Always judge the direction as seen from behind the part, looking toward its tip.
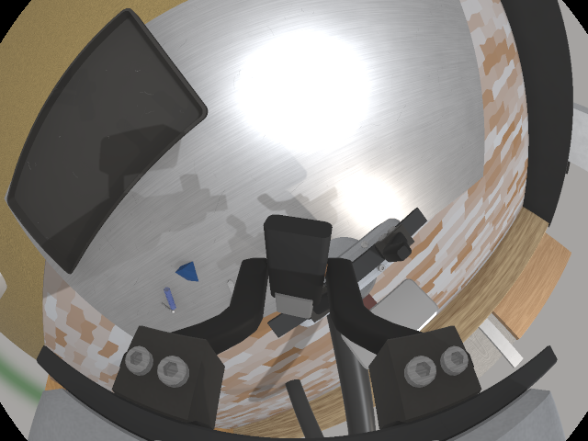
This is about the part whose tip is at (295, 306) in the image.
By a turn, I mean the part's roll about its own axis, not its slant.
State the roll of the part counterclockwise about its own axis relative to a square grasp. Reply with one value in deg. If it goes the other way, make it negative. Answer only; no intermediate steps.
-13.5
